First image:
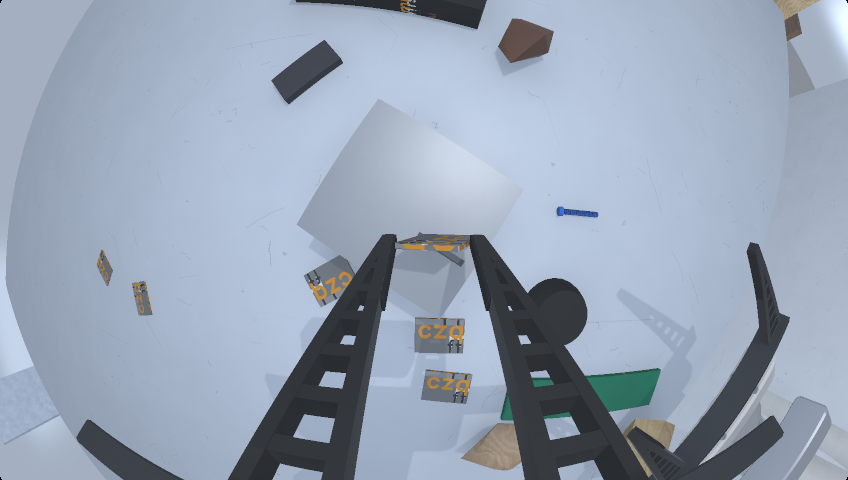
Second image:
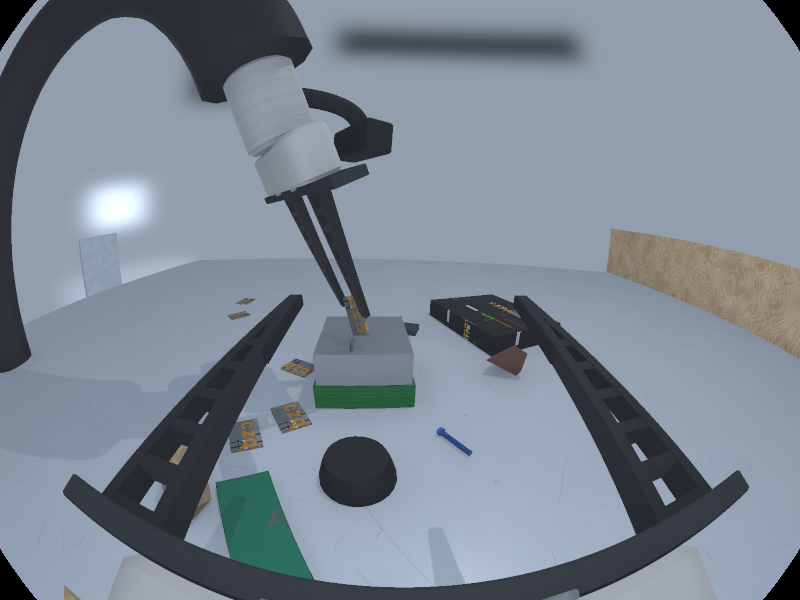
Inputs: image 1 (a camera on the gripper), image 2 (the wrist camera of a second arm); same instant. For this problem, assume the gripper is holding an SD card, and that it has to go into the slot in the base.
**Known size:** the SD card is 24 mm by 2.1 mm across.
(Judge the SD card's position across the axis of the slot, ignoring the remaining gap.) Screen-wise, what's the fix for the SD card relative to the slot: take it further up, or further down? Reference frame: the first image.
Take it further down on the screen.

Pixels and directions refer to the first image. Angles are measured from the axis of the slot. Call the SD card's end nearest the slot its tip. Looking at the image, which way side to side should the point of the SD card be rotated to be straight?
Left

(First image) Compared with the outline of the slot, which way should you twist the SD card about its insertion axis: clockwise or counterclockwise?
Twist it clockwise.

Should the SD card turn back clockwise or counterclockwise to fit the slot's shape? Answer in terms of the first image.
clockwise

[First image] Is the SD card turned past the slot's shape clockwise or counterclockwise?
counterclockwise

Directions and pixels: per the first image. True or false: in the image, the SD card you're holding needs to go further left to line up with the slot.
True

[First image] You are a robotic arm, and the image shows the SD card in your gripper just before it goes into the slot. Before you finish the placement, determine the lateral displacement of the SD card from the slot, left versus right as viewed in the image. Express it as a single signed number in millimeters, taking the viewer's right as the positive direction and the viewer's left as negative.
+3.8 mm

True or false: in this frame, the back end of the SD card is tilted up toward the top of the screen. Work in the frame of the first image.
False

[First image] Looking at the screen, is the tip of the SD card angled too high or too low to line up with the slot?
Too high

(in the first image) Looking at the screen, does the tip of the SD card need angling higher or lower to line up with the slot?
Lower
